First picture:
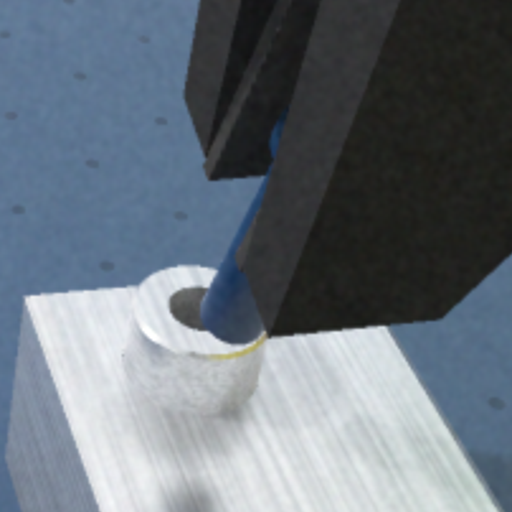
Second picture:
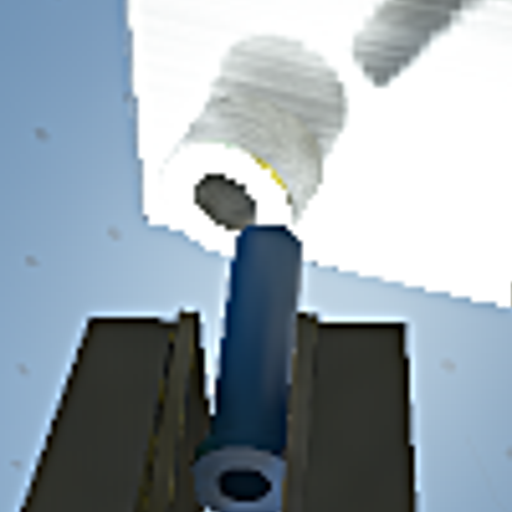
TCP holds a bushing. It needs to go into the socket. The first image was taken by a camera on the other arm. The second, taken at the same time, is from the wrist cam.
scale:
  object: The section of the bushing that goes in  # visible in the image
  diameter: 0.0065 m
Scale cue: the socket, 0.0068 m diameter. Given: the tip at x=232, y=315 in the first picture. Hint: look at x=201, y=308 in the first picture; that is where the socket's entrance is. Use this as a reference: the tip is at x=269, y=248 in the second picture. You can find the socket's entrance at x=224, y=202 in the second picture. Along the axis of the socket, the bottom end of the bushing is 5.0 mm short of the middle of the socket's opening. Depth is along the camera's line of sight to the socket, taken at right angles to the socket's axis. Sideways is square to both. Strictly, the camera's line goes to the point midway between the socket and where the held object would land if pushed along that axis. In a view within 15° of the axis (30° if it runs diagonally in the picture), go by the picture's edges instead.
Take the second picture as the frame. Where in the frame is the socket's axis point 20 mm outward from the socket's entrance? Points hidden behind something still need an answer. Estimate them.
x=134, y=336
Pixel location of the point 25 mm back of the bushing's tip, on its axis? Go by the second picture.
x=247, y=446
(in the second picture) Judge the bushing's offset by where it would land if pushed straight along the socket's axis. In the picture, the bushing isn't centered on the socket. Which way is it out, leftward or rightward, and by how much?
Rightward, 6 mm
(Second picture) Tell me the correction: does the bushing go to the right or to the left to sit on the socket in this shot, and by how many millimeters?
To the left, 6 millimeters
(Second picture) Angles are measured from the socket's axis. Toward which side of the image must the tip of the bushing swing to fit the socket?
Right
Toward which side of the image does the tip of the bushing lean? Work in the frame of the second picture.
Left
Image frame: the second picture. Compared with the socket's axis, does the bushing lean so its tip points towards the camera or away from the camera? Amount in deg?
Away, 9°
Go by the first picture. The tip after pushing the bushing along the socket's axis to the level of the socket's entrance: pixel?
x=224, y=353
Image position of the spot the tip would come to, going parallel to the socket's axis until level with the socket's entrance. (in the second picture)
x=288, y=216
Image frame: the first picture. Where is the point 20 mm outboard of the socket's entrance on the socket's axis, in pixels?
x=234, y=151
